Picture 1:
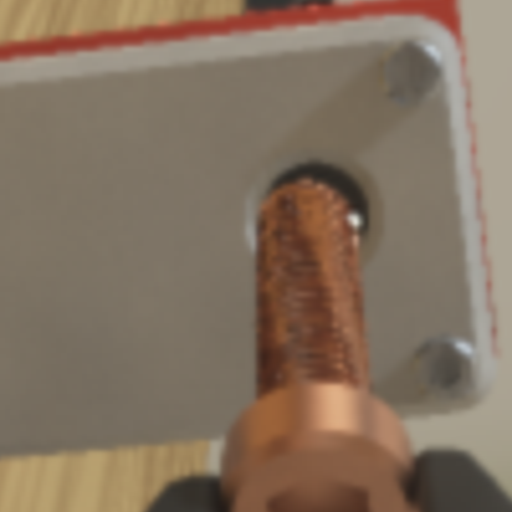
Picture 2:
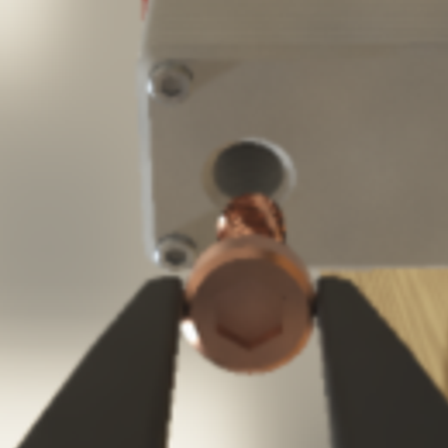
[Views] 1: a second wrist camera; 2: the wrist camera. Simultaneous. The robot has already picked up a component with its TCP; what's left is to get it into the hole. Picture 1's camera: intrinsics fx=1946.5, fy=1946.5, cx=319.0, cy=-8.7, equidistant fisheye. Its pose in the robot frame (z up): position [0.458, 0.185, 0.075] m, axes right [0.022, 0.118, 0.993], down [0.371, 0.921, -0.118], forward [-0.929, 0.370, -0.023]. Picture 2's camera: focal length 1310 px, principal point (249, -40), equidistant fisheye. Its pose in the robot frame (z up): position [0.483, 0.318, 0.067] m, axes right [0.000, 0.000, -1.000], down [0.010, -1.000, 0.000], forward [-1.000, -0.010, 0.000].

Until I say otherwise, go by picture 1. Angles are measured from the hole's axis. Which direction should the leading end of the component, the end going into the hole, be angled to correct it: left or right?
right
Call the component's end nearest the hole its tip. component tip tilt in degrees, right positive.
-3.0
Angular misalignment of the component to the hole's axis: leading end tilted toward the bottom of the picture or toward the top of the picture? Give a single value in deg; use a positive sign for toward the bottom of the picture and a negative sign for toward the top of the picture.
-21.4
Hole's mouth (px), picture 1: (314, 217)
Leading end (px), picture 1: (305, 224)
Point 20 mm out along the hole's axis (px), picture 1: (309, 242)
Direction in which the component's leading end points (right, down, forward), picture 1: [-0.03, -0.36, 0.93]
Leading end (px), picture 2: (252, 224)
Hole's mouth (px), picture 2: (248, 178)
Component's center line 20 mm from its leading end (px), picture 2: (251, 255)
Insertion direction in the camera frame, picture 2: [0.00, -0.38, 0.92]
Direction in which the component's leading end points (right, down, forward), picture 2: [0.01, -0.02, 1.00]
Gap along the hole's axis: 12.0 mm
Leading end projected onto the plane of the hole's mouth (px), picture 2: (251, 182)
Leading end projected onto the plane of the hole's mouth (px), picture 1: (308, 211)
